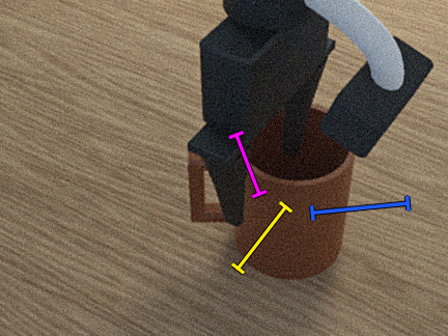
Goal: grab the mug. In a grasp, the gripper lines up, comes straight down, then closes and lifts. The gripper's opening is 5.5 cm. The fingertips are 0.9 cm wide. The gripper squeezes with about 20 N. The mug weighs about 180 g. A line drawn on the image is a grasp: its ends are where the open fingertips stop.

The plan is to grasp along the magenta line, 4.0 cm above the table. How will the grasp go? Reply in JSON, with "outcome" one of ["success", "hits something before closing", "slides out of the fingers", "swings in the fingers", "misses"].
{"outcome": "success"}
